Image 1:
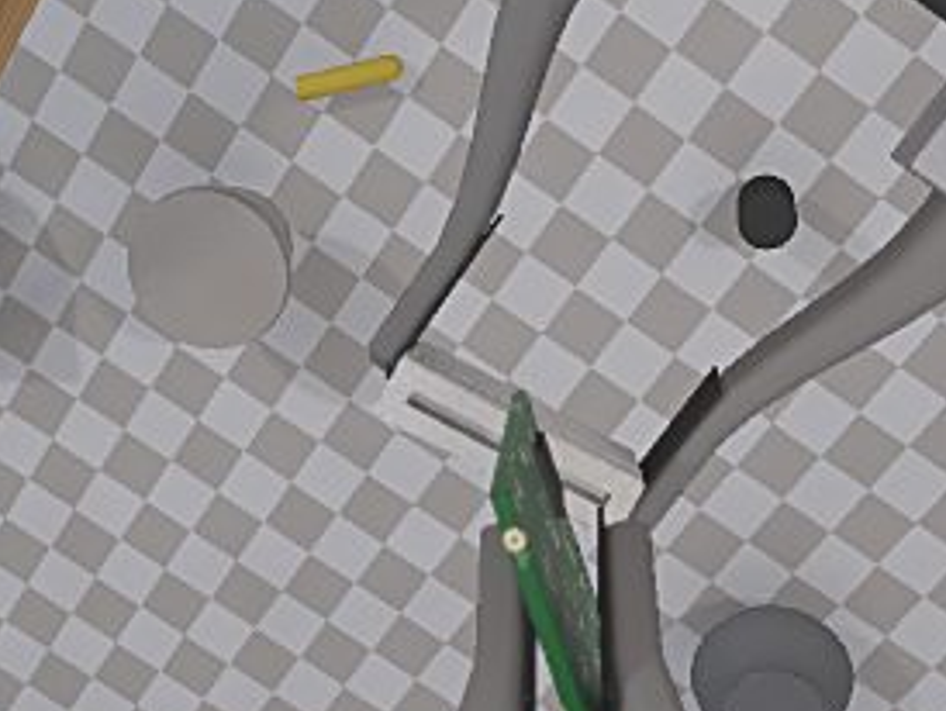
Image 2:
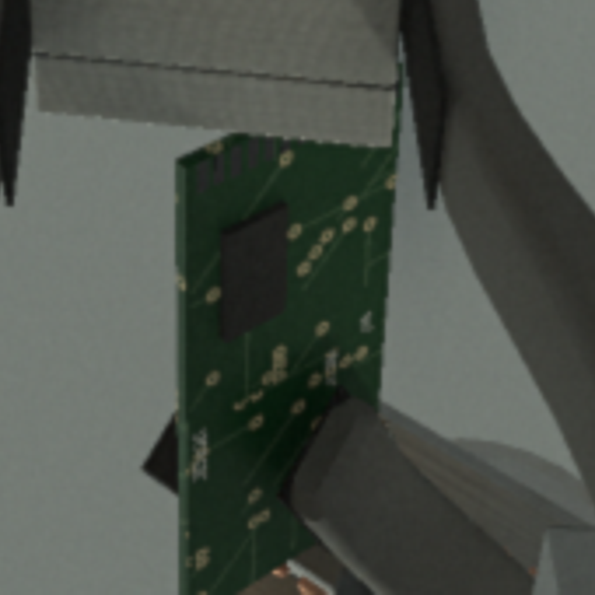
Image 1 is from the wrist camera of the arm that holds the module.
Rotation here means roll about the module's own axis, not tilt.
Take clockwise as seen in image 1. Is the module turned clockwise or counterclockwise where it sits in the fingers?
Counterclockwise
